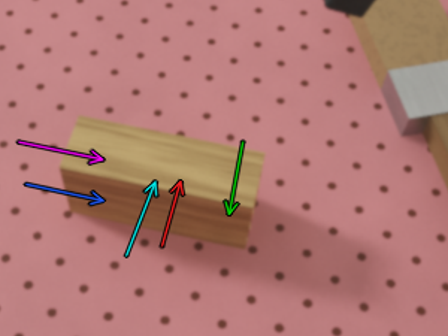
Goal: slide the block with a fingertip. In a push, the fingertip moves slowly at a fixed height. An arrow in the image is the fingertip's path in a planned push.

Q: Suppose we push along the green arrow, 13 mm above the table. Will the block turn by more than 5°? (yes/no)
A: yes
